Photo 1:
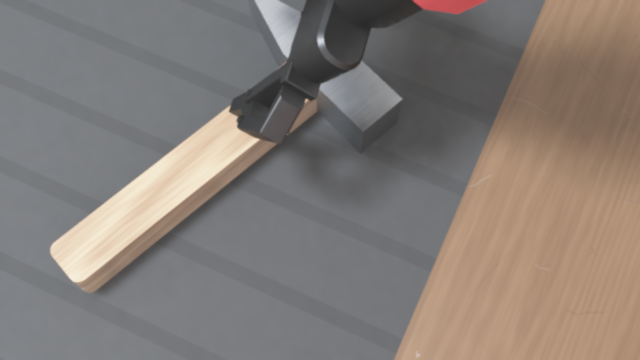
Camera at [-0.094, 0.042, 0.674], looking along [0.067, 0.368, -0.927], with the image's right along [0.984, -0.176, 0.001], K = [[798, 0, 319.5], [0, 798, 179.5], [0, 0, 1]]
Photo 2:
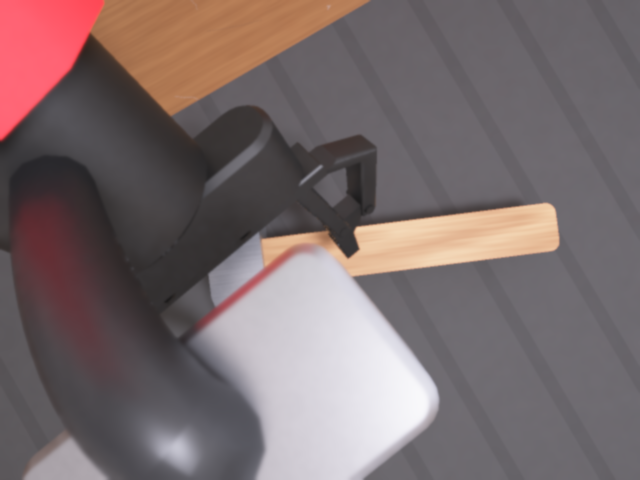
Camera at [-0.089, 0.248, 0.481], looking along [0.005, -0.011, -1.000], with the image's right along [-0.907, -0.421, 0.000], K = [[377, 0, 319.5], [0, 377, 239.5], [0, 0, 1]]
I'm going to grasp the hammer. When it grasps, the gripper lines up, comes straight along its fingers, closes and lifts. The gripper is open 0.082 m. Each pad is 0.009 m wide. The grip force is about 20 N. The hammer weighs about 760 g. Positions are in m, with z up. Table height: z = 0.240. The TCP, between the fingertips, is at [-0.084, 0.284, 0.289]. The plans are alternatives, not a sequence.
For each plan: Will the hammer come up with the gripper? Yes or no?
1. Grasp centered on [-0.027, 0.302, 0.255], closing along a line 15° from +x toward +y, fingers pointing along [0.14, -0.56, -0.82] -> No
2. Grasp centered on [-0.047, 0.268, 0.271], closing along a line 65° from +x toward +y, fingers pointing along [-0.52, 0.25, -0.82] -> No
